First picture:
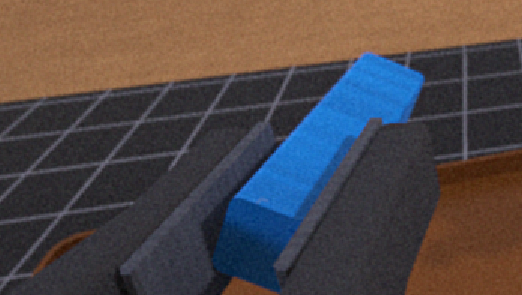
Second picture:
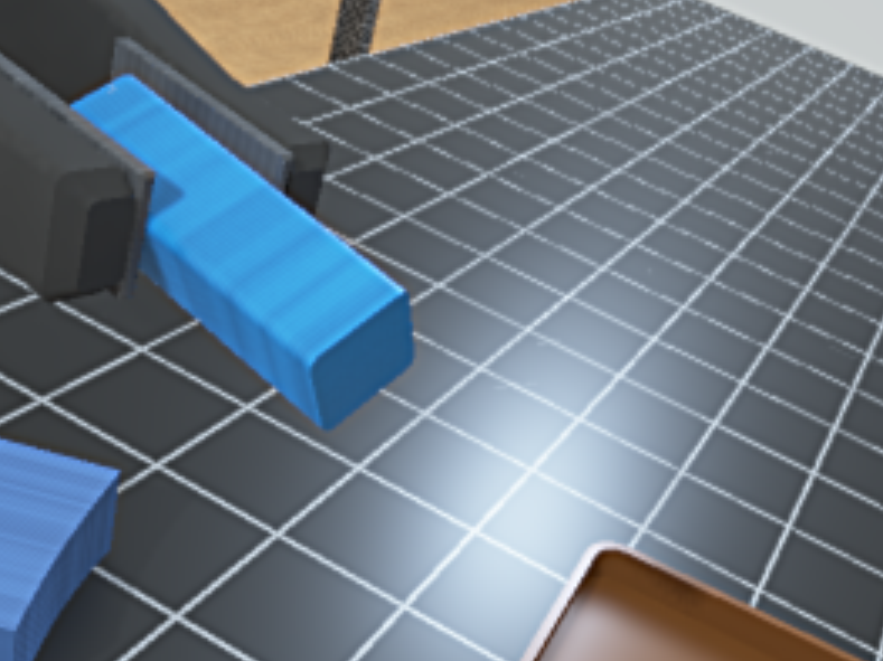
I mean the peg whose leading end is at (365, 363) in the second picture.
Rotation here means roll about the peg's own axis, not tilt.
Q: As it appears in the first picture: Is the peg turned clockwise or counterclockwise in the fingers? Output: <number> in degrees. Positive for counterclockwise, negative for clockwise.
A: -28
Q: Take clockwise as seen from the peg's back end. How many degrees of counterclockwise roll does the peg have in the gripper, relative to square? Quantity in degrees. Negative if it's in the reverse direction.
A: -28
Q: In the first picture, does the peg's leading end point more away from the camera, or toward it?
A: Away
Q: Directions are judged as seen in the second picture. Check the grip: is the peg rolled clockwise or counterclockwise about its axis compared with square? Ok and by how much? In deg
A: 28 degrees counterclockwise
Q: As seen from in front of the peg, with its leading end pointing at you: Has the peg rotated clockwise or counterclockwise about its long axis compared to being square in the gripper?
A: Counterclockwise
